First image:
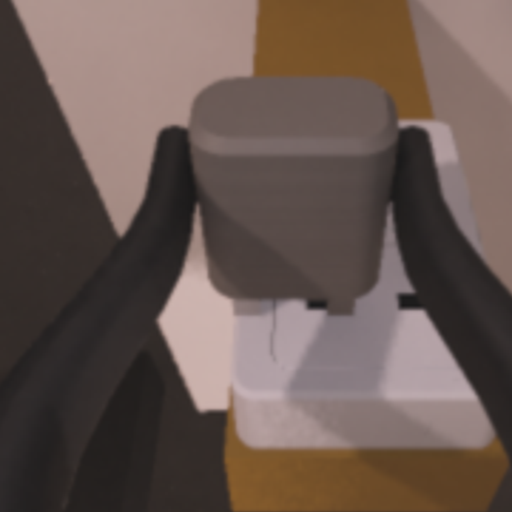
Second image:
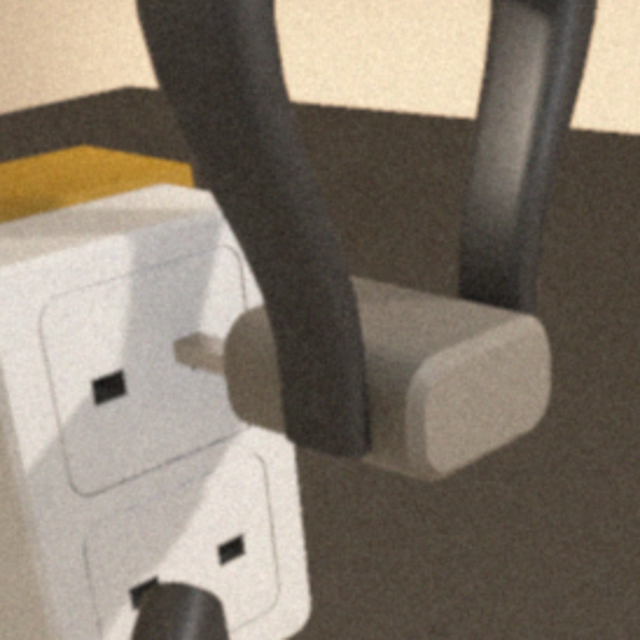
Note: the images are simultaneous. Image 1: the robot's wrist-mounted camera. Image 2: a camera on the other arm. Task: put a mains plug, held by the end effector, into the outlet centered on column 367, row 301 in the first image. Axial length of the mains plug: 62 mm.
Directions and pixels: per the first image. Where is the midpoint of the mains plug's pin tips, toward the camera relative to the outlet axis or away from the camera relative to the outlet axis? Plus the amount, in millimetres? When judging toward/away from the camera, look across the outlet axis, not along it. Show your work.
The first image: tip at (293, 310), outlet at (367, 301)
The second image: tip at (230, 330), outlet at (158, 369)
Let g be the gap along the axis, d the offset away from the first image's camera, and s the offset to the right in the first image
s ≈ -17.3 mm
In the first image it looks -4.4 mm out along the axis: 0.58 g + 0.81 d + 0.07 s = -4.4
In the second image it looks -10.9 mm across the axis (down is positive): 0.91 d + 0.41 s = -10.9
Solving: g = 0.3 mm, d = -4.2 mm
Answer: Toward, 4.2 mm
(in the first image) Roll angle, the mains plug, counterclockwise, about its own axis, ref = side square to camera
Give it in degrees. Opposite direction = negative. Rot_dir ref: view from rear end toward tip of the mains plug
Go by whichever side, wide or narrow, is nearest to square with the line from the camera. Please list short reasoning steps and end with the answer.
Across its tip, its midline runs from (234, 310) to (353, 310)
Square to the camera, that would run from (234, 310) to (353, 310)
So it's rolled about 0°
Answer: 0
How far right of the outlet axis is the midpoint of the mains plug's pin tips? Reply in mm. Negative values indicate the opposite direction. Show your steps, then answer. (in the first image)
Tip at (293, 310), outlet at (367, 301)
Gap along the axis ≈ 0.1 mm
Pushed straight in, it lands at (293, 310)
Its miss has a component of 72.7 px left
Scale that way ≈ 4.19 px/mm
Offset = 72.7 / 4.19 = 17.4 mm
Answer: -17.4
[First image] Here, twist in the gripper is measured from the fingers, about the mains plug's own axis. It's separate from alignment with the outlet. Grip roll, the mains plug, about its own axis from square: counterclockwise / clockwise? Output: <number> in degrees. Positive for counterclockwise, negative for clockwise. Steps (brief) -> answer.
Across its tip, its midline runs from (234, 310) to (353, 310)
Square in the fingers, that would run from (234, 310) to (353, 310)
So it's rolled about 0°
Answer: 0
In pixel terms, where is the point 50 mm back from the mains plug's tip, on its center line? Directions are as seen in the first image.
(293, 156)
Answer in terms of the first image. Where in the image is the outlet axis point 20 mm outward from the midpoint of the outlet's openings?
(373, 248)
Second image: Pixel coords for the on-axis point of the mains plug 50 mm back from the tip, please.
(433, 384)
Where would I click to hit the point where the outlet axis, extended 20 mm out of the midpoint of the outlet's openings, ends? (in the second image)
(234, 392)
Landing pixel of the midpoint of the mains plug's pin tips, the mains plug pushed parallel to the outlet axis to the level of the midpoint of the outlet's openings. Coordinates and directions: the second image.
(229, 330)
